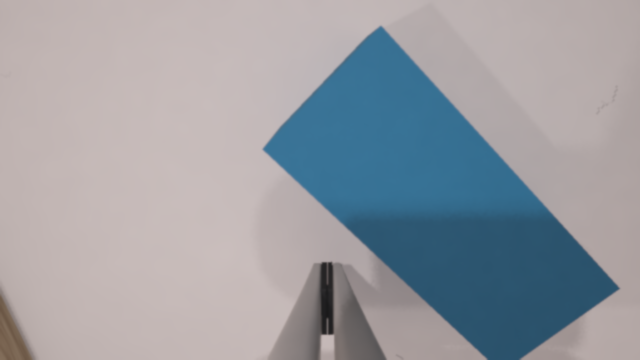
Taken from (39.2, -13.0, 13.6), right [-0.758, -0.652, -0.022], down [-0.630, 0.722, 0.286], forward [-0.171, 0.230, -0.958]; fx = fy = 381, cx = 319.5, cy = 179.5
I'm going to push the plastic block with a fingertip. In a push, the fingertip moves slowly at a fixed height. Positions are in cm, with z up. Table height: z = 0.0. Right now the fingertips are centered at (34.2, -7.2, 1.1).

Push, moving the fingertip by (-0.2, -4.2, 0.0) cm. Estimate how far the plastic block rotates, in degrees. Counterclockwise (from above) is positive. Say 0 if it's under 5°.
0
